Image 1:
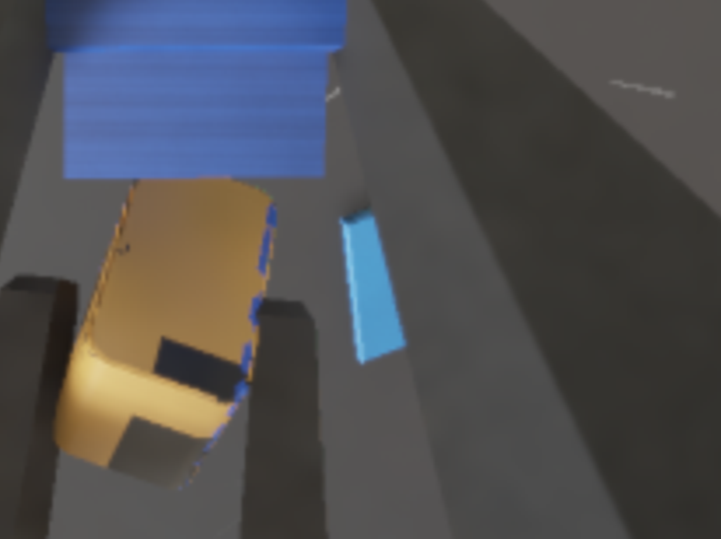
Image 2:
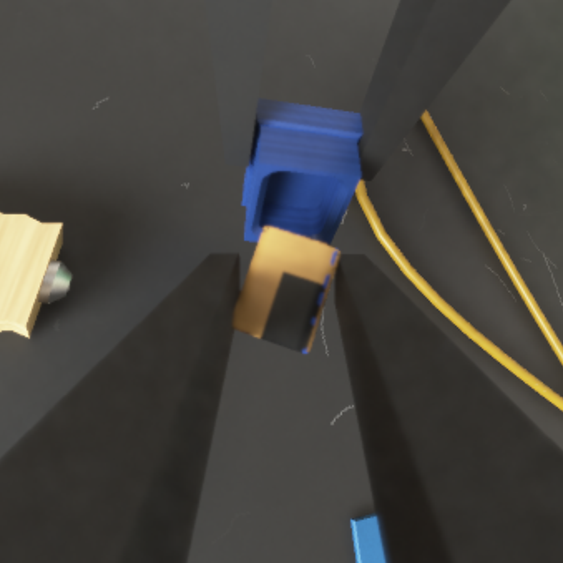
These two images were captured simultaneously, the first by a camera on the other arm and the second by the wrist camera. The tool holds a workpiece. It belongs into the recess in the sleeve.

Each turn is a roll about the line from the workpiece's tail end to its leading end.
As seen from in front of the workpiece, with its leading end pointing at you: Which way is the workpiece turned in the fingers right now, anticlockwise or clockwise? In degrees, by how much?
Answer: Clockwise, 4°
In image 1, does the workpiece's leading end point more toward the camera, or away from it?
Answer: Toward
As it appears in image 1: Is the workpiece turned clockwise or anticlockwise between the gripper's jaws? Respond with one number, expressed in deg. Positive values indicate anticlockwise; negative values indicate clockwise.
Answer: -4
